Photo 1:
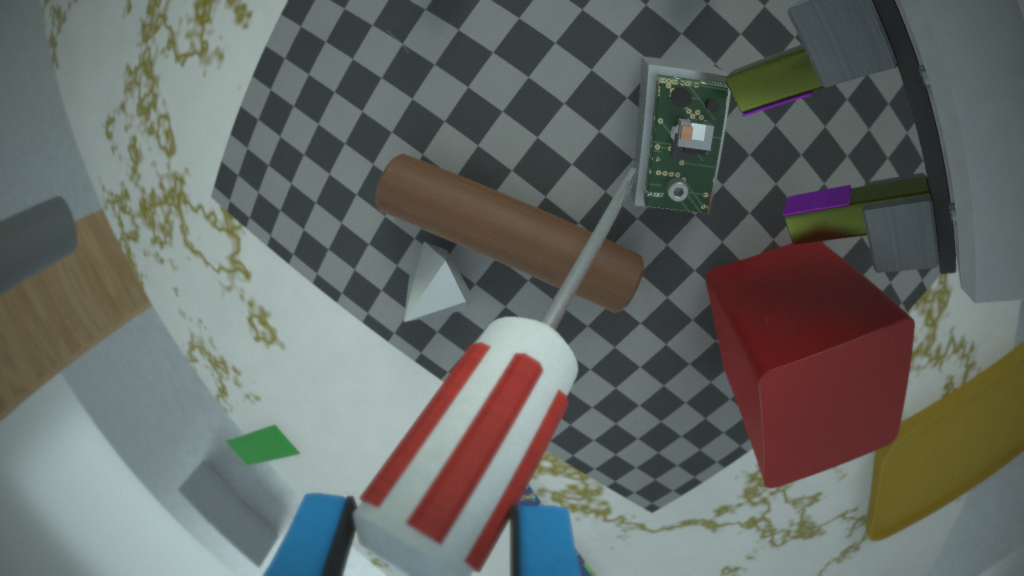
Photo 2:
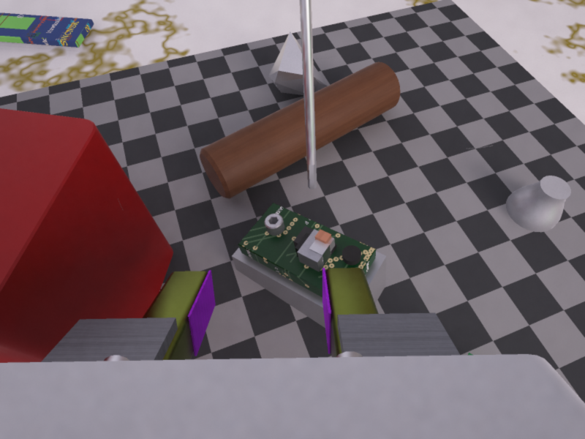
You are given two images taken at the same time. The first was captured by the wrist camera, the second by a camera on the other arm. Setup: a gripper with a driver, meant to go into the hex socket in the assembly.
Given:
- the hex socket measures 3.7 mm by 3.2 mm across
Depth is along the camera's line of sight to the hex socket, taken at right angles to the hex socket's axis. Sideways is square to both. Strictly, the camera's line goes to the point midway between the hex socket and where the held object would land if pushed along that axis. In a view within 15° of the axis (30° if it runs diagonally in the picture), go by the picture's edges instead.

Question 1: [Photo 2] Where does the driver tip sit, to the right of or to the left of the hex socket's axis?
right
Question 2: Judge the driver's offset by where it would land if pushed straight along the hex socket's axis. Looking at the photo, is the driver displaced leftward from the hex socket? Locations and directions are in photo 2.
No
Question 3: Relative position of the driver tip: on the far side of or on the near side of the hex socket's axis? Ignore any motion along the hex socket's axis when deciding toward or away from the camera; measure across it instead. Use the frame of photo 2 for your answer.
far side
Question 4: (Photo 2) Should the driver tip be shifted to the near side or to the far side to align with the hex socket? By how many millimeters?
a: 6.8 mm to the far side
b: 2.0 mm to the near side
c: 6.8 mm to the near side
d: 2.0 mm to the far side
c
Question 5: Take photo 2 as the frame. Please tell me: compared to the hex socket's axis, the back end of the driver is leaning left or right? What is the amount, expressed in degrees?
right, 7.1°
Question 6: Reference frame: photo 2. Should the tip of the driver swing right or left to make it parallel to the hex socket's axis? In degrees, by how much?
right, 7.1°
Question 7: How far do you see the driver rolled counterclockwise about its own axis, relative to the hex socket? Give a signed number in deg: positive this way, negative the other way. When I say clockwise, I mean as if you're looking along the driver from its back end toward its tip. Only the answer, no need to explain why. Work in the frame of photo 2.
0.0
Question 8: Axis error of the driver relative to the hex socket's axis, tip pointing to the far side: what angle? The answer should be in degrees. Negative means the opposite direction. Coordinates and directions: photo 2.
-15.8
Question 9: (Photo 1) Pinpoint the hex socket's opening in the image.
[678, 192]
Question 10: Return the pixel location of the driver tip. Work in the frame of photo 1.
[633, 172]
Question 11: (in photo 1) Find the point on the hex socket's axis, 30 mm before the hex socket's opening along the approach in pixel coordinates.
[696, 235]
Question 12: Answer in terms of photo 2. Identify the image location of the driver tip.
[312, 187]
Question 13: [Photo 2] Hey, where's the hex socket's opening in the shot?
[273, 220]
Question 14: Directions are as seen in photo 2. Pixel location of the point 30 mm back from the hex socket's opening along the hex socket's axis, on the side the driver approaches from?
[254, 161]
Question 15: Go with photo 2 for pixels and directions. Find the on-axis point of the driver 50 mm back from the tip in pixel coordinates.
[306, 37]
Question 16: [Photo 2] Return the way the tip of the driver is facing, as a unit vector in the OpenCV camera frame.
[0.06, 0.80, 0.60]
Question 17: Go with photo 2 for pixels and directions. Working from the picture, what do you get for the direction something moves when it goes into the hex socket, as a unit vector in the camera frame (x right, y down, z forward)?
[0.14, 0.58, 0.80]
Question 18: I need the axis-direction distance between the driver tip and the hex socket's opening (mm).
5.3 mm
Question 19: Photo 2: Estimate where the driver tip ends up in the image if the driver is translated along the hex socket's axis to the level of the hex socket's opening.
[313, 196]
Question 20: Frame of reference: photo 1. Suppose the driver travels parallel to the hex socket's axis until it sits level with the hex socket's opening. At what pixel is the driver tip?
[632, 166]
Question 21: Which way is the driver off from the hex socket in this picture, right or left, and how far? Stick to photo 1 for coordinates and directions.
Left, 11.7 mm
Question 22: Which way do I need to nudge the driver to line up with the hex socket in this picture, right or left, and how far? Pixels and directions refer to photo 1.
Right, 11.7 mm
